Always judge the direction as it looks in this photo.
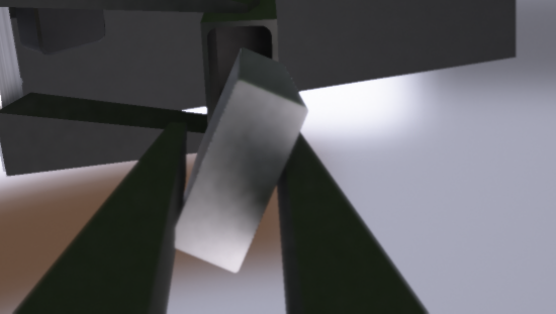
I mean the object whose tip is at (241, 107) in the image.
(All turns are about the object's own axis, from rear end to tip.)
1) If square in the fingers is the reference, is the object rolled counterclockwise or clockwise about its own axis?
Clockwise
